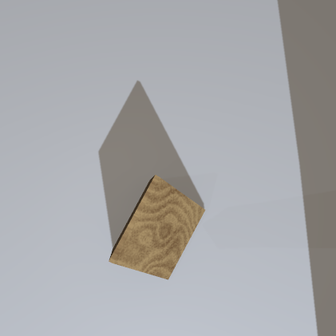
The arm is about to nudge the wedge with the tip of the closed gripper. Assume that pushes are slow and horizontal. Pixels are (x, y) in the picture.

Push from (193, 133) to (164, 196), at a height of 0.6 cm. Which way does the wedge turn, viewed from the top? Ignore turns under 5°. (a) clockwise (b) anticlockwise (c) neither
c
